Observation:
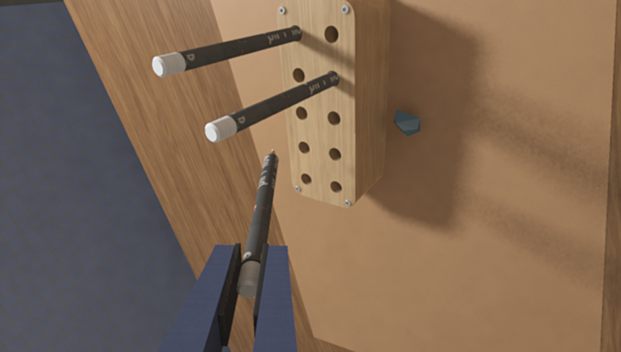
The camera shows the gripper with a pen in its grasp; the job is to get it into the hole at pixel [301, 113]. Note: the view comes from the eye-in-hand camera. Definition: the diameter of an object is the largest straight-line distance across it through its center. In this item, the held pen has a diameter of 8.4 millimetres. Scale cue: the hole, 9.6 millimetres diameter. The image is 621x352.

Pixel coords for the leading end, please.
(273, 149)
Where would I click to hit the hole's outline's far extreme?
(296, 116)
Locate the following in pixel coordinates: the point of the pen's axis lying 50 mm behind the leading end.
(266, 189)
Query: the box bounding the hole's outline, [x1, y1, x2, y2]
[295, 106, 307, 120]
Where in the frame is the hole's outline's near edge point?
(306, 110)
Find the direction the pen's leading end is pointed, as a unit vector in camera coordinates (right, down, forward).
[-0.02, -0.48, 0.88]
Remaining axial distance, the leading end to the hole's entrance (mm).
29.7 mm
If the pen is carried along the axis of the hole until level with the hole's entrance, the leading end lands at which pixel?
(300, 133)
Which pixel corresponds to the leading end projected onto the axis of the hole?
(273, 127)
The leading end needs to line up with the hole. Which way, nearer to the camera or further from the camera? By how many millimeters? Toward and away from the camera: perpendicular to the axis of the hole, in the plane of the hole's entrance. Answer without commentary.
nearer, 9.8 mm
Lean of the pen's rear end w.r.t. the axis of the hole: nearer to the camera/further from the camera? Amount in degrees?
nearer, 30°
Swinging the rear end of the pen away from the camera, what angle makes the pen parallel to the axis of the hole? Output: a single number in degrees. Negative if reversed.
30
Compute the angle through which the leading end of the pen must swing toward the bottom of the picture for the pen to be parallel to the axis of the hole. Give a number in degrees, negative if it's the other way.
17
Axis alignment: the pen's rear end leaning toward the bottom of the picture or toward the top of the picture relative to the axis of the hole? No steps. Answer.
down
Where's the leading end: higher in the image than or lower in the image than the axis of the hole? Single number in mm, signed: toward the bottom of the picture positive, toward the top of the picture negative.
11.7
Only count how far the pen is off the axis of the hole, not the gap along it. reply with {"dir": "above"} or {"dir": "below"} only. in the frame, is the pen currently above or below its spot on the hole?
{"dir": "below"}
